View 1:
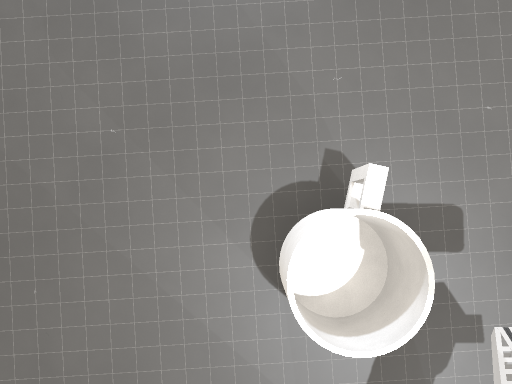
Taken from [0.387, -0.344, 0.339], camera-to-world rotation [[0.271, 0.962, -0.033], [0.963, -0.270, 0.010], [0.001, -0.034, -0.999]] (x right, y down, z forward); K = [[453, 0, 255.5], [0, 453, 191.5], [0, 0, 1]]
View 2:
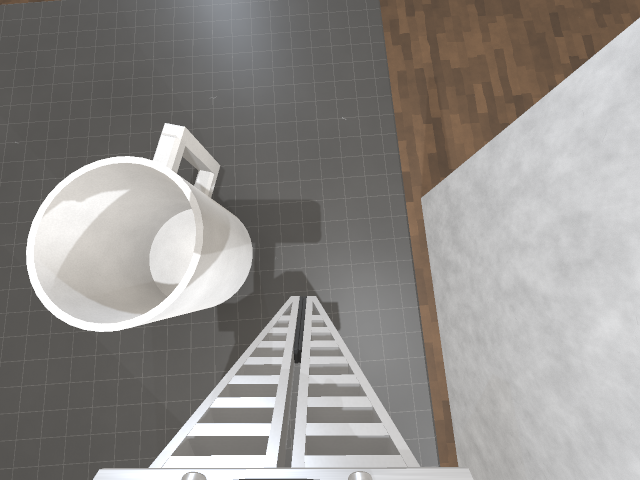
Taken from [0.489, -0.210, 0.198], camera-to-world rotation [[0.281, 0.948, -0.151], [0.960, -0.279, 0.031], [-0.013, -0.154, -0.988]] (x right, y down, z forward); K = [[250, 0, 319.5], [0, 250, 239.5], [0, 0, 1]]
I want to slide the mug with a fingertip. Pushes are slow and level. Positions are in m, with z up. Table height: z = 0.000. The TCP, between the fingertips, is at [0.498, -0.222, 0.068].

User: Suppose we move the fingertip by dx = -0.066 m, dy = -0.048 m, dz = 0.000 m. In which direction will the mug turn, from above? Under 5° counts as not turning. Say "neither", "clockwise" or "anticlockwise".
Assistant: anticlockwise
